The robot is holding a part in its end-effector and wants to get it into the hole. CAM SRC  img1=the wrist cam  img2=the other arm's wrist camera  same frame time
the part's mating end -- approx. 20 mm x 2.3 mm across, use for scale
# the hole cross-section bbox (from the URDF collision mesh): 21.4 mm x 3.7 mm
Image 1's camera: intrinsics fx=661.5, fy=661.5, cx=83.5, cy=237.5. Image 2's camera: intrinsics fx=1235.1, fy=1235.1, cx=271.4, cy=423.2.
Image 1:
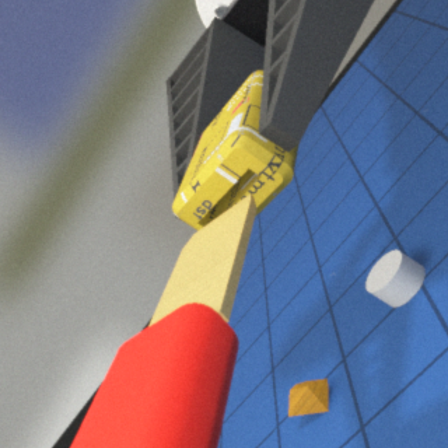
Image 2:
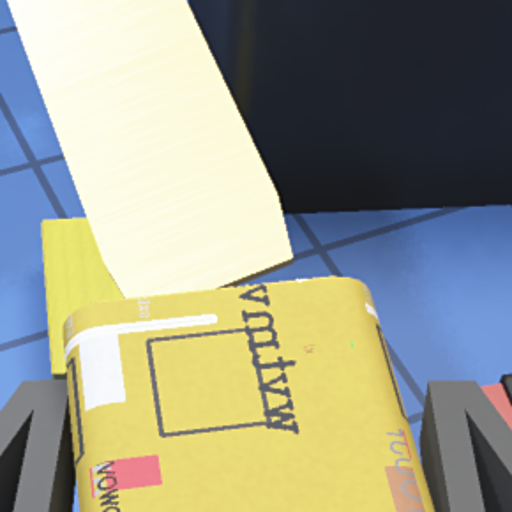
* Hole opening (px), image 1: [228, 201]
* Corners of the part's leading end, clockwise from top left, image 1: [194, 234], [250, 193], [254, 197], [197, 237]
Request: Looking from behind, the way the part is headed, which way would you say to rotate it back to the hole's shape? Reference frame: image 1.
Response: Counterclockwise.
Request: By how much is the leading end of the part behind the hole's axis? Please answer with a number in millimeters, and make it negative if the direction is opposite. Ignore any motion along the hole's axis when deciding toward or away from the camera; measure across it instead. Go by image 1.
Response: 0
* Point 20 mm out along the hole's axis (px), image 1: [213, 249]
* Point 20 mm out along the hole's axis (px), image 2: [198, 202]
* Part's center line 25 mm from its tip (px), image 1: [206, 263]
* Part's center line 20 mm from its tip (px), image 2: [160, 155]
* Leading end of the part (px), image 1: [223, 216]
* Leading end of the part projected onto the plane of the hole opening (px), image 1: [227, 201]
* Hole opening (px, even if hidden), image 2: [225, 338]
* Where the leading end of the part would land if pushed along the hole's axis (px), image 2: [225, 338]
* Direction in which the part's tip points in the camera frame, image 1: [0.32, -0.42, 0.85]
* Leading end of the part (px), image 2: [216, 291]
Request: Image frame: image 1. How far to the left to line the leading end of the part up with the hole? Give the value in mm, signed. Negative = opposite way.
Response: 0
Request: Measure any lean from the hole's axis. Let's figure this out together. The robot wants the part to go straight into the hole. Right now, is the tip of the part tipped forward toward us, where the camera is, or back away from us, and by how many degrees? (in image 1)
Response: Back away from us, 12 degrees.
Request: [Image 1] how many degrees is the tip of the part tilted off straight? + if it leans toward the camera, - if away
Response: -12°
